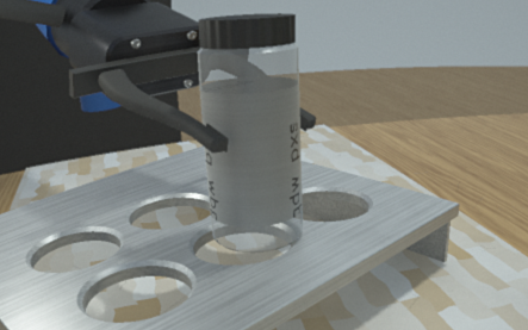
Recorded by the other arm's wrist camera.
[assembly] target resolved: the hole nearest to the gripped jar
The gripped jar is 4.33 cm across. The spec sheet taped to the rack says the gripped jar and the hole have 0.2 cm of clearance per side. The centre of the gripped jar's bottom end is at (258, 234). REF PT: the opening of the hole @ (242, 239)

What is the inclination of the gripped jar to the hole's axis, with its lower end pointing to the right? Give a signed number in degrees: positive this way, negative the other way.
0

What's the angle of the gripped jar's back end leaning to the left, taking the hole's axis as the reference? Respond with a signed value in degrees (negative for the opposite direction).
0

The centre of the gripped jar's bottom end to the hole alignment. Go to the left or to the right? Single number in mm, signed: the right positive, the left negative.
-7.7

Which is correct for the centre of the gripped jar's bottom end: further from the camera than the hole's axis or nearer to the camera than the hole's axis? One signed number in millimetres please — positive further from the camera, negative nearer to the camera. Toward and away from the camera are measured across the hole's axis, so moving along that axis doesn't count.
4.2

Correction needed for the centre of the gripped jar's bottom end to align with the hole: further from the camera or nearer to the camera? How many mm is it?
Nearer, 4.2 mm

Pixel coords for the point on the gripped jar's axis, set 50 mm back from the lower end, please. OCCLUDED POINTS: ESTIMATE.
(251, 133)

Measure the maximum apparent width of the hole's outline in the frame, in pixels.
99 px

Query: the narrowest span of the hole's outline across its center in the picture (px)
43 px

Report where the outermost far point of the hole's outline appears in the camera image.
(241, 220)

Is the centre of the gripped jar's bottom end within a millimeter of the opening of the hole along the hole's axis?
Yes

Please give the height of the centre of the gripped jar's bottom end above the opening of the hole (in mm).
0.2 mm

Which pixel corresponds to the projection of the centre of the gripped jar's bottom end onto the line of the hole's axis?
(242, 239)

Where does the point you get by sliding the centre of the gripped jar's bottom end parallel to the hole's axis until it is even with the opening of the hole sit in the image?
(258, 234)
